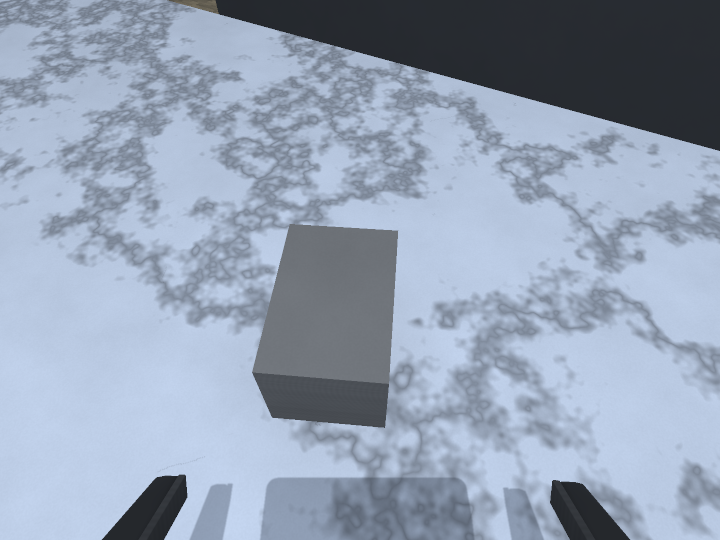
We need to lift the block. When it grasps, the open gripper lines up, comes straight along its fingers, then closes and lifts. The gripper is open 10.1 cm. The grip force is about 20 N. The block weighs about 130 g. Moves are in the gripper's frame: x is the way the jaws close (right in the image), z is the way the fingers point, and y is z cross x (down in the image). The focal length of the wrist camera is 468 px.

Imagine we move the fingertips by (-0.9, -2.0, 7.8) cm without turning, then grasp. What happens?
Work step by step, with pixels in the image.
Open fingertips: (231, 324) and (465, 326)
Their height above the table: 1.9 cm
Way in: clear.
The fingers overlap it by 4.3 cm from their tips.
Width at the pads: 4.7 cm
Once gripped, the pads press on it head-on.
Weight: about 130 g
Center of mass: (336, 322)
The pads can hold that.
Answer: It's held firmly, and lifts cleanly.
